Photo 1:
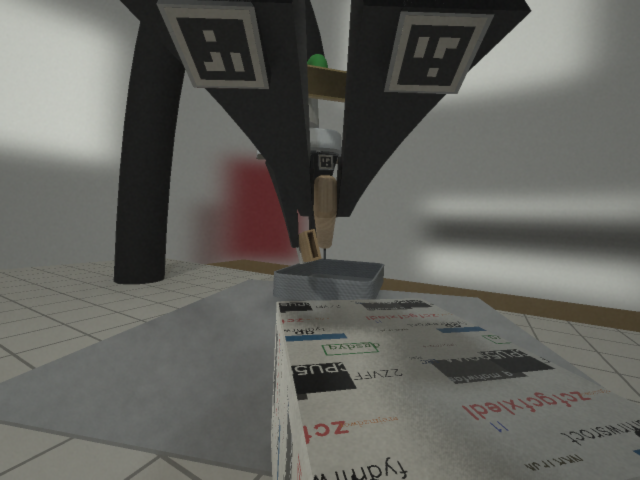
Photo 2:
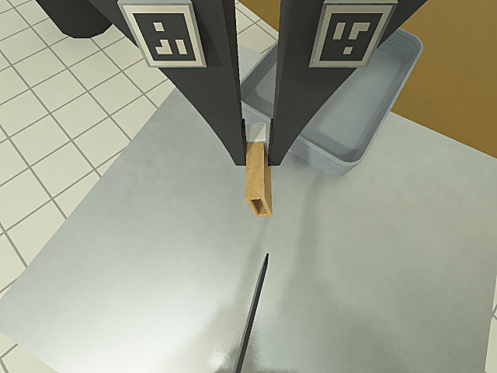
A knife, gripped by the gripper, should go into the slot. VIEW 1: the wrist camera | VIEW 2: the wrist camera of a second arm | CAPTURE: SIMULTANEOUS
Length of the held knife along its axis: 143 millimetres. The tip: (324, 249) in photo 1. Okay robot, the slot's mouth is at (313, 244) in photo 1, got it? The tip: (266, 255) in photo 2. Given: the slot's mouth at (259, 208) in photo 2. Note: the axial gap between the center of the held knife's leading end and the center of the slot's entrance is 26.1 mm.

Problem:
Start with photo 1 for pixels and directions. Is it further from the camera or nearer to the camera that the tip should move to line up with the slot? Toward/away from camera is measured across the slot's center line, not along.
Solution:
Nearer

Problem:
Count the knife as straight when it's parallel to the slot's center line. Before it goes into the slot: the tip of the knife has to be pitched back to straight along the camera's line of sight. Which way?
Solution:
Toward the lens

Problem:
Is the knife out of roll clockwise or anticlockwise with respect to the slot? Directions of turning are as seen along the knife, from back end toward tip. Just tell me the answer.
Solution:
Clockwise

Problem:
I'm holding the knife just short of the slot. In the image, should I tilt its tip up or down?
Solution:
Up

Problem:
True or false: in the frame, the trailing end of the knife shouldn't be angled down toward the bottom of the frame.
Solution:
False

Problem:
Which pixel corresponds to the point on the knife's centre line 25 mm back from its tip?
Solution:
(324, 244)

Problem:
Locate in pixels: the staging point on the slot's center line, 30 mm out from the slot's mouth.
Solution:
(321, 242)

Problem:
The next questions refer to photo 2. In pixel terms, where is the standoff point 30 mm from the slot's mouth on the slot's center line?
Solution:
(259, 261)

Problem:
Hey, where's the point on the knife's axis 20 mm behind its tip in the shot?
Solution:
(256, 293)

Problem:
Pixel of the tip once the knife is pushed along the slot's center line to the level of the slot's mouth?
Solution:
(266, 211)

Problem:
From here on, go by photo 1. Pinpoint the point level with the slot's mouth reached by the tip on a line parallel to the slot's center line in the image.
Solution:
(317, 251)

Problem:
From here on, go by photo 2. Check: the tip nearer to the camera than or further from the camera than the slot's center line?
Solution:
Further

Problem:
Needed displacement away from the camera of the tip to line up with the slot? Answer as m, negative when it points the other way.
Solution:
-0.0064
